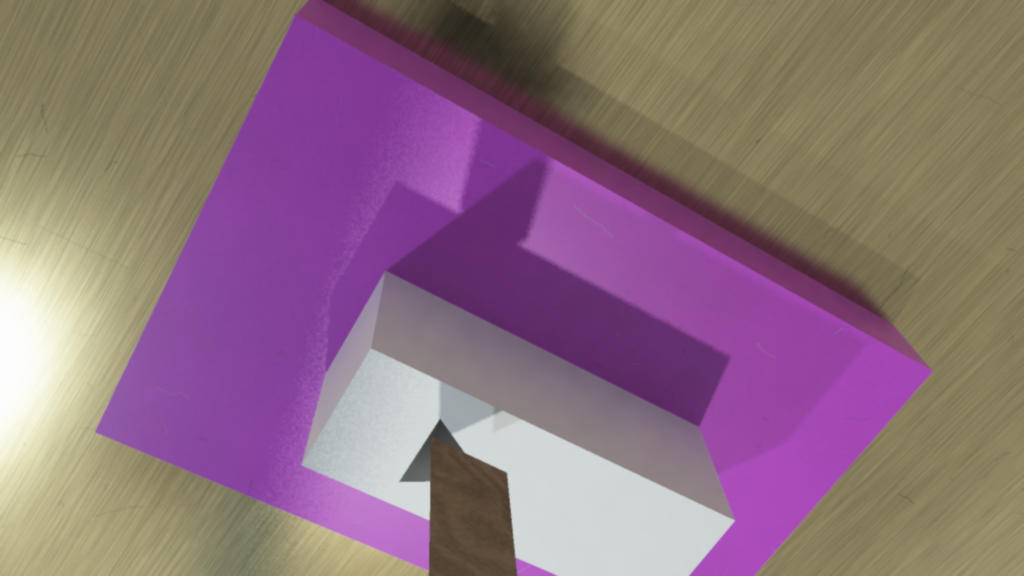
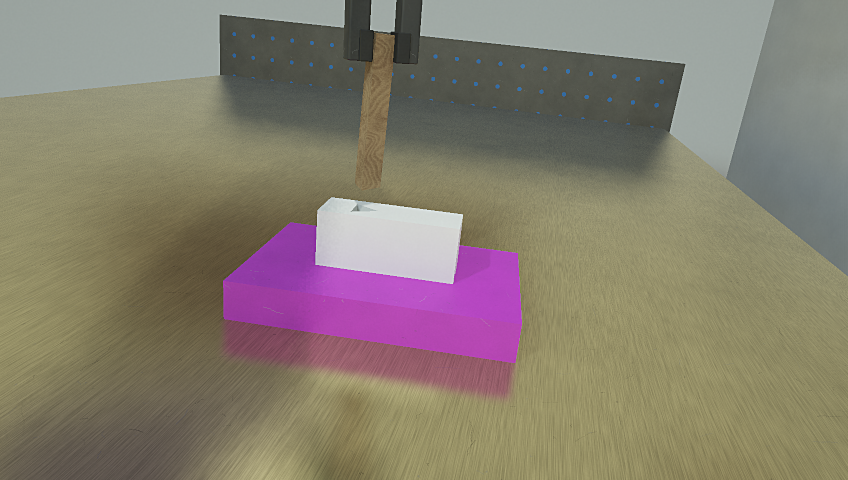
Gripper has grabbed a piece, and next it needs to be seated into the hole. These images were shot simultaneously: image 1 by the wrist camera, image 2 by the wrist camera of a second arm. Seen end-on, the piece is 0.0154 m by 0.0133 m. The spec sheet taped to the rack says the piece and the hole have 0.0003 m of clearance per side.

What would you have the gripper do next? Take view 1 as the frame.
Roll the piece 28 degrees clockwise, as seen from its back end. Move the piece 2.8 mm left and 5.7 mm farther from the camera. Then guide it straight in.
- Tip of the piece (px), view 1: (456, 473)
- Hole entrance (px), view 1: (441, 460)
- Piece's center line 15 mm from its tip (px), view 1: (457, 530)
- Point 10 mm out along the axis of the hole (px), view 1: (439, 494)
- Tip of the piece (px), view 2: (365, 186)
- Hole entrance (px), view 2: (362, 208)
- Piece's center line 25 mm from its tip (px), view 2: (369, 144)
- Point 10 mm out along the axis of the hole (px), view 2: (363, 192)
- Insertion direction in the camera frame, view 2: [-0.10, 0.94, 0.33]
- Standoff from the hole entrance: 11.4 mm
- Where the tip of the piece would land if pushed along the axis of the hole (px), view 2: (364, 205)
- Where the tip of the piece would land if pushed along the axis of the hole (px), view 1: (457, 435)

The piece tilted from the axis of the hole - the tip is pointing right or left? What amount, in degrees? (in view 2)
2 degrees left

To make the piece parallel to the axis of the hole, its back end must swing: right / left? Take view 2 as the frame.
Left

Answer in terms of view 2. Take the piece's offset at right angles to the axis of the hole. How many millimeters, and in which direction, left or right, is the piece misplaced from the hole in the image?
1.2 mm, right

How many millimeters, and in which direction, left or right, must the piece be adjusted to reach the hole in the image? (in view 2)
1.2 mm, left

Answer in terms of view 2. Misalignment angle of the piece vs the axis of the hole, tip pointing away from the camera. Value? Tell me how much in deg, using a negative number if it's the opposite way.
0
